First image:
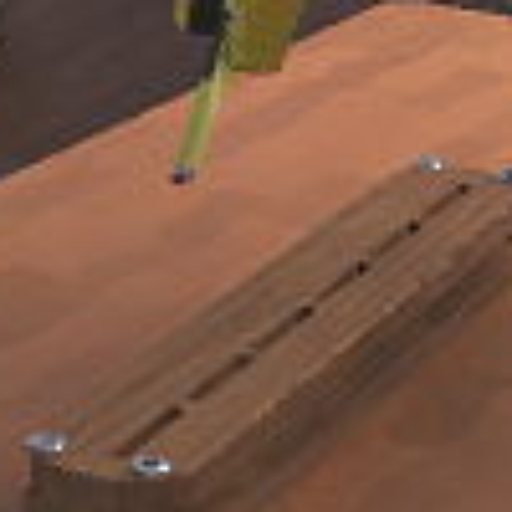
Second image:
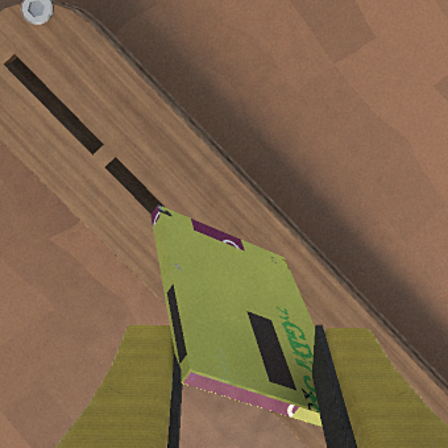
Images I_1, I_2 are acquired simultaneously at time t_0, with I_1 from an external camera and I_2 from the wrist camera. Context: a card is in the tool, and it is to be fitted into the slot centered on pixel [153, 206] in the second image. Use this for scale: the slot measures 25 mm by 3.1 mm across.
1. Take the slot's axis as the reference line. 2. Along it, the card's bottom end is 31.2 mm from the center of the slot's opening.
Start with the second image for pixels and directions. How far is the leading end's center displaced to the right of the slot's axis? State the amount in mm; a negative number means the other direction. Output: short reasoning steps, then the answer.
Leading end at [220, 236], slot at [153, 206]
Gap along the axis ≈ 31.2 mm
Pushed straight in, it lands at [212, 188]
Its miss has a component of 59.3 px to the right
Scale that way ≈ 4.97 px/mm
Offset = 59.3 / 4.97 = 11.9 mm
=> 11.9

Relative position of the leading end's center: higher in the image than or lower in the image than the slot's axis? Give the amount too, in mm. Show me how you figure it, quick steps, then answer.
Leading end at [220, 236], slot at [153, 206]
Gap along the axis ≈ 31.2 mm
Pushed straight in, it lands at [212, 188]
Its miss has a component of 16.5 px toward the top of the picture
Scale that way ≈ 4.89 px/mm
Offset = 16.5 / 4.89 = 3.4 mm
=> 3.4 mm higher

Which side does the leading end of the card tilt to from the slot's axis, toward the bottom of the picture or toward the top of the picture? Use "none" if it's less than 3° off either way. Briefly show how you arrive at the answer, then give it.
Leading end at [220, 236]
30 mm back along its center line: [268, 391]
If it were straight, that would be at [232, 317]
The difference has a component of 82.4 px toward the bottom of the picture
At about 8.4 px/mm, that's 82.4 / 8.4 = 9.8 mm
Its rear end leans asin(9.8 / 30) = 19° that way, so its leading end points toward the top of the picture
=> Up

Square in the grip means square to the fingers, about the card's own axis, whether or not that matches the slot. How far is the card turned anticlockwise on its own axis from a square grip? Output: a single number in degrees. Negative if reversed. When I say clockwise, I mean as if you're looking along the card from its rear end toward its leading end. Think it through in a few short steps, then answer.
Across its leading end, its midline runs from [216, 241] to [223, 231]
Square in the fingers, that would run from [219, 242] to [220, 230]
So it's rolled about 31° clockwise
=> -31

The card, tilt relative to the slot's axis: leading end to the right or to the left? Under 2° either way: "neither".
Left

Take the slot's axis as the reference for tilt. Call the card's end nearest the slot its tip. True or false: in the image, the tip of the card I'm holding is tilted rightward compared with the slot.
False

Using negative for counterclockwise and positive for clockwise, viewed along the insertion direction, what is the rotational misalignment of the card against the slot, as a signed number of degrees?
-16°

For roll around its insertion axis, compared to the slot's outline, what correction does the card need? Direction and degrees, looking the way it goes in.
Clockwise 16°
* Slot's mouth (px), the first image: [219, 377]
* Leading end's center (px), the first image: [182, 183]
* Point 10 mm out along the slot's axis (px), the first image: [222, 322]
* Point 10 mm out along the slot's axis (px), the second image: [150, 220]
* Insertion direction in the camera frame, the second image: [-0.06, -0.07, 1.00]
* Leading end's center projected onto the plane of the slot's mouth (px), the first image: [174, 355]

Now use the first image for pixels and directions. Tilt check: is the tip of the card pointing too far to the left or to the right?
left

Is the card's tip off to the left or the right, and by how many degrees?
The left, 14°
